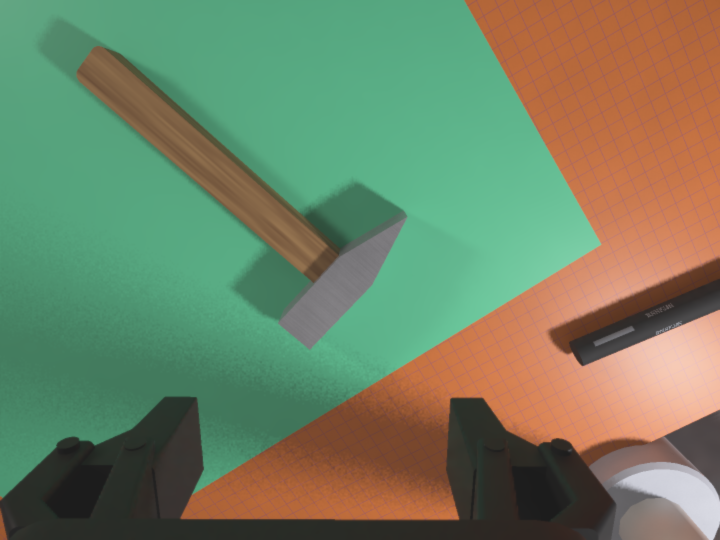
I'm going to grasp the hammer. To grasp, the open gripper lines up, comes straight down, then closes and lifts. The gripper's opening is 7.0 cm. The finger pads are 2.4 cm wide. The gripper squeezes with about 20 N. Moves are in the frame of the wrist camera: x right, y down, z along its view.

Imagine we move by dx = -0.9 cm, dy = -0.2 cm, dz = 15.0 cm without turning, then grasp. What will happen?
It slips out as the fingers close.
